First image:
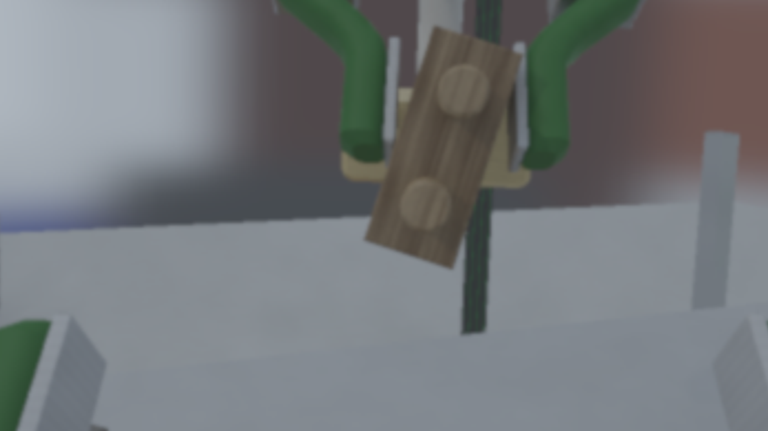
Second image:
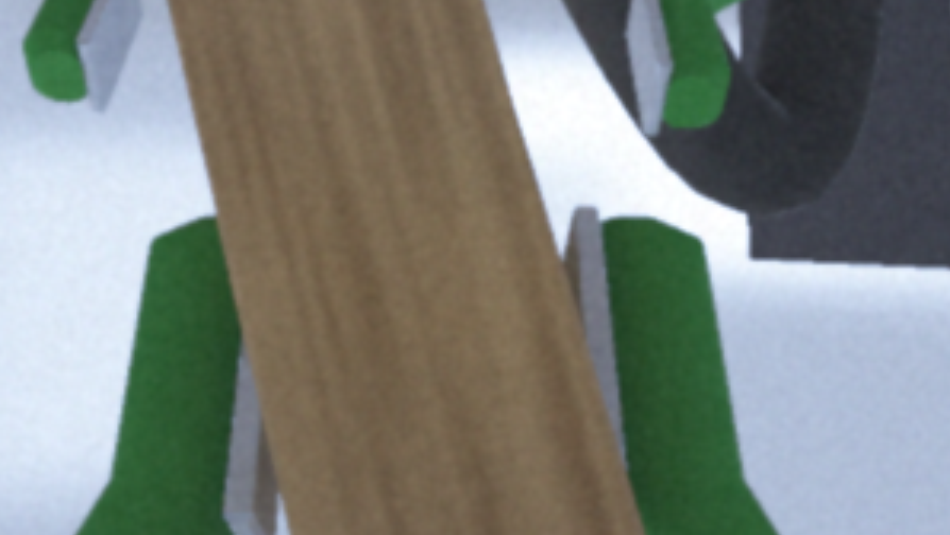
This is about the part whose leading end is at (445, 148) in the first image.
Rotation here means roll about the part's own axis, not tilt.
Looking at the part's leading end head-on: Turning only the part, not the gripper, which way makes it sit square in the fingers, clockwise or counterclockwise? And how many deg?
counterclockwise, 16 deg

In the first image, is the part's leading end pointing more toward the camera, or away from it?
toward

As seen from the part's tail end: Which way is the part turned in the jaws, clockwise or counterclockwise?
counterclockwise

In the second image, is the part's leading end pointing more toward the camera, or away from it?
away
